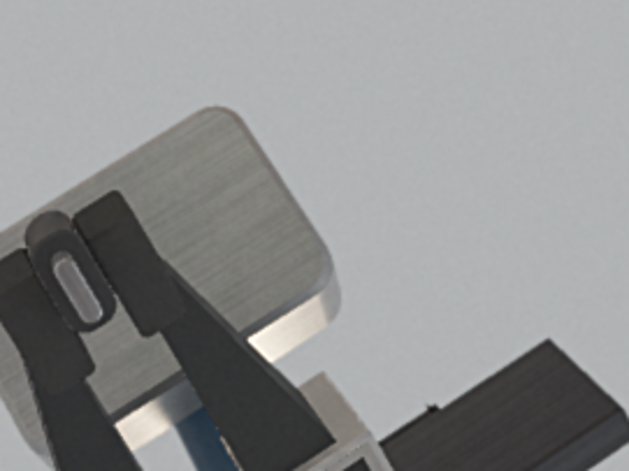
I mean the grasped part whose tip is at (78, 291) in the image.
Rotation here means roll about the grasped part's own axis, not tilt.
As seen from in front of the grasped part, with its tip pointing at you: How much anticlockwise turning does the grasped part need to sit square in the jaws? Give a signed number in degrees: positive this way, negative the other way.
0
